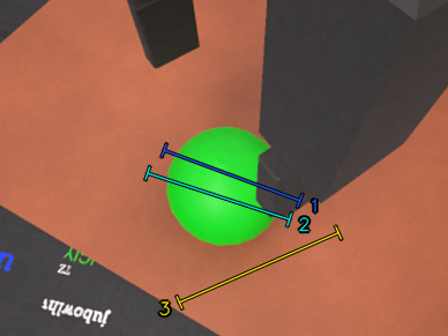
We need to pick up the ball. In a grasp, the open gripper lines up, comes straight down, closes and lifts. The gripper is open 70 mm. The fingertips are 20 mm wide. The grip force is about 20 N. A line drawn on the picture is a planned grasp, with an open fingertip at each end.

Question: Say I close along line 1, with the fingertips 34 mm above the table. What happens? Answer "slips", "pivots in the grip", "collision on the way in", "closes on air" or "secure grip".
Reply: secure grip
